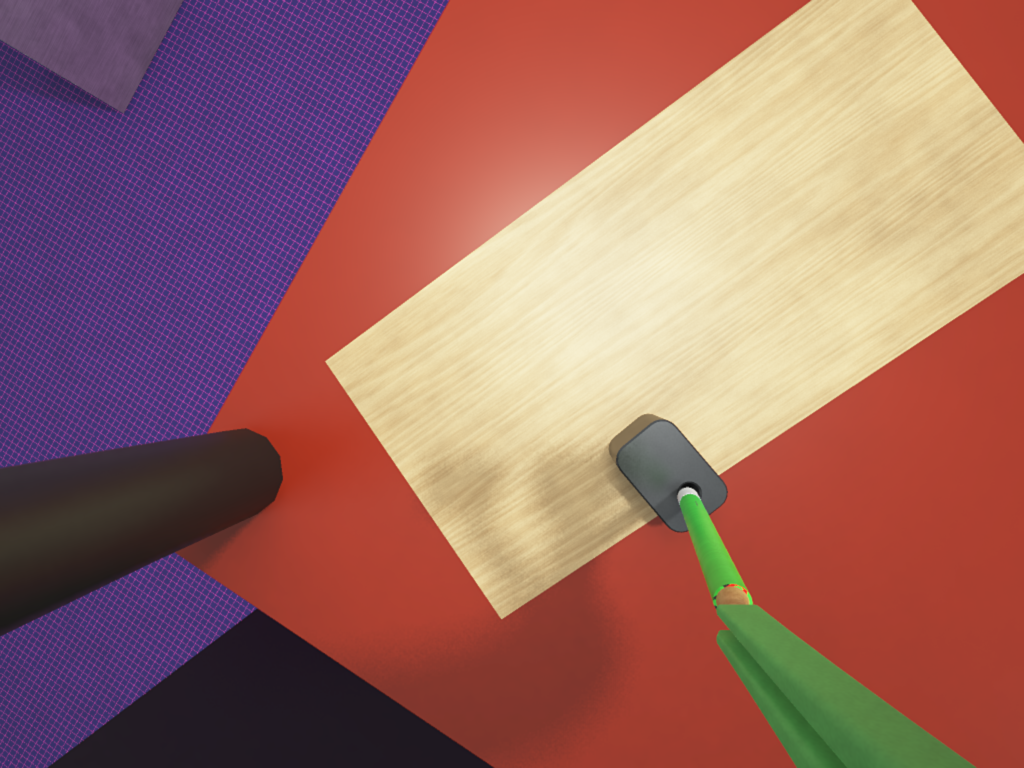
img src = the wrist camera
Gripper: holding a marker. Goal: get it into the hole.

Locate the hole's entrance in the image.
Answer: (689, 493)

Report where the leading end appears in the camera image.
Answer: (687, 497)

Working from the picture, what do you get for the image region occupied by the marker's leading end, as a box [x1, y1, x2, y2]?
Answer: [679, 489, 696, 505]

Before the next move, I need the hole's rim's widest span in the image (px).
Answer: 21 px

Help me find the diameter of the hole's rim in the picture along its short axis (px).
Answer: 20 px

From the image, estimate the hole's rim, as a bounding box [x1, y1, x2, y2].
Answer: [679, 483, 700, 503]

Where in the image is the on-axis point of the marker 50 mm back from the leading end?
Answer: (700, 526)

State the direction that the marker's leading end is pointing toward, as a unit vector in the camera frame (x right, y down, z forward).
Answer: [0.24, -0.02, 0.97]

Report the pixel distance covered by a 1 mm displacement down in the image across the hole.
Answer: 1.8

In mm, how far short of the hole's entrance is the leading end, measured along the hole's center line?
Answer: 7 mm

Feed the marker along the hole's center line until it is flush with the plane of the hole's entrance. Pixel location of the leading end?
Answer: (684, 493)

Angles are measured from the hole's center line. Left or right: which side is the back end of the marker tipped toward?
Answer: Left

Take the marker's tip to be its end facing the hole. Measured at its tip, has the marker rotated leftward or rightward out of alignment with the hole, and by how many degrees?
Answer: Rightward, 9°

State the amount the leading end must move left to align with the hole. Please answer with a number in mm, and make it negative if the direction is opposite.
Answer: -3

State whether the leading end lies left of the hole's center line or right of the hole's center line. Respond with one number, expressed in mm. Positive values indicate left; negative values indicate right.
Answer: 3

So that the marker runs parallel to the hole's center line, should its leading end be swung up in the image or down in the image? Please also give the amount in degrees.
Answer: down, 1 degree

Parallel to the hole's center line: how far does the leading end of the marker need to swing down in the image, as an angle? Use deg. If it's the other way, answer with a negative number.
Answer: 1
